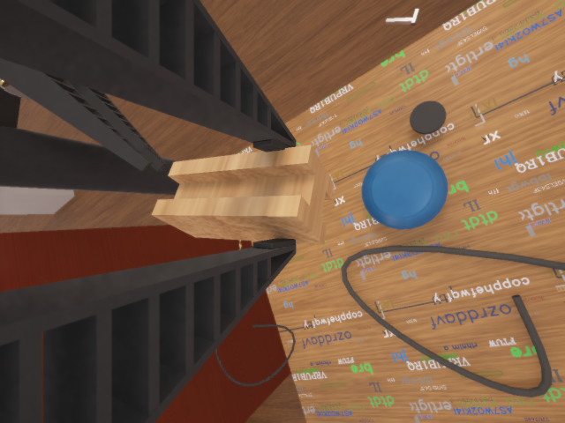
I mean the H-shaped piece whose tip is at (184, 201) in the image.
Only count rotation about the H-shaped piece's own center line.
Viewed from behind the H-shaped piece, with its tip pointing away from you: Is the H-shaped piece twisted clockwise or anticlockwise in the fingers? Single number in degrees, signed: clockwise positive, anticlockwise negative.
25

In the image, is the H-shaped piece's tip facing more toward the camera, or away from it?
Away

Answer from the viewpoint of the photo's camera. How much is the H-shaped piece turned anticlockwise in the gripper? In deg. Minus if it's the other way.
-25

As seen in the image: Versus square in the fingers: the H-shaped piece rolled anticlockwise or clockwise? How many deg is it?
25° clockwise

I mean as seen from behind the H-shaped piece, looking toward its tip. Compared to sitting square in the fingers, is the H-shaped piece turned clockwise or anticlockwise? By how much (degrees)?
25° clockwise
